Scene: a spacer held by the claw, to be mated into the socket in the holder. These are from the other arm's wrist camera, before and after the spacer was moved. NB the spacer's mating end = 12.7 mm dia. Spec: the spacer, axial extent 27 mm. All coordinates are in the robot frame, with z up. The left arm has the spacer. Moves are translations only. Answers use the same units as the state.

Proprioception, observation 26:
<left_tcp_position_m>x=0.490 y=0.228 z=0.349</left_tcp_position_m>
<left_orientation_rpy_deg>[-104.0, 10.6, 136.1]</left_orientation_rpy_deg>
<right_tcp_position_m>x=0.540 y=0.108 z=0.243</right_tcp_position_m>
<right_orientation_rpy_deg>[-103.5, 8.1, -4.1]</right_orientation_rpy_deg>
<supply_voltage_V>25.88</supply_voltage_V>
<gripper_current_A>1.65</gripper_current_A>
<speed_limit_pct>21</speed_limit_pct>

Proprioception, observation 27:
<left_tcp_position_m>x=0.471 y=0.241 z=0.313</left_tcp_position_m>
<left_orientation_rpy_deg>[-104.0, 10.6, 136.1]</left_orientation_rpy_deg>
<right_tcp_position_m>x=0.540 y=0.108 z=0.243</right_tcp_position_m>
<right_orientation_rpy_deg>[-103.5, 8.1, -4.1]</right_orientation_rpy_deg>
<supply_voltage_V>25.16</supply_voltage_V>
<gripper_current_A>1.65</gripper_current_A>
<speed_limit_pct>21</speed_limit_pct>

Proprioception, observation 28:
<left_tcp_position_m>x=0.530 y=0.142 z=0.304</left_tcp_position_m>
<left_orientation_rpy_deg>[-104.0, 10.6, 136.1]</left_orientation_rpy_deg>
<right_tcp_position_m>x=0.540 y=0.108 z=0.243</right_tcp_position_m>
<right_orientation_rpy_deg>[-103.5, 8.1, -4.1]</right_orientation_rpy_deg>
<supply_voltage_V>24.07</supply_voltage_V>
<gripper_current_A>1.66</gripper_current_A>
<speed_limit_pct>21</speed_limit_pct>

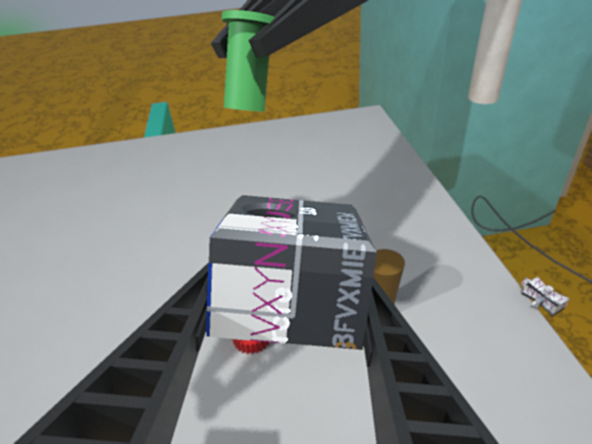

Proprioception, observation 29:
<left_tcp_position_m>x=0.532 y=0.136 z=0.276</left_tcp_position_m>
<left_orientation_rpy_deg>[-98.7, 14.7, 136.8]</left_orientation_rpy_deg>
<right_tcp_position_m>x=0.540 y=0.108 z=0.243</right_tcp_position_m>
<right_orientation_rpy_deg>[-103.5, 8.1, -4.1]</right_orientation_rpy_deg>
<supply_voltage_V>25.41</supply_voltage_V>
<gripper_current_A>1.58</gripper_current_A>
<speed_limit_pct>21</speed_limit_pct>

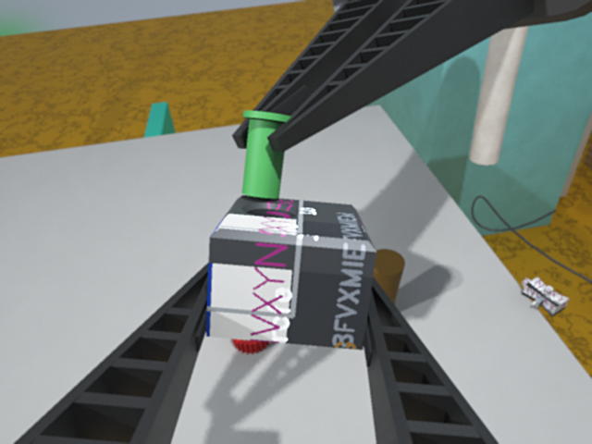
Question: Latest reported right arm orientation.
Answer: [-103.5, 8.1, -4.1]
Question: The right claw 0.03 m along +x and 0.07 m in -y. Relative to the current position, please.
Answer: x=0.030 y=-0.070 z=0.000
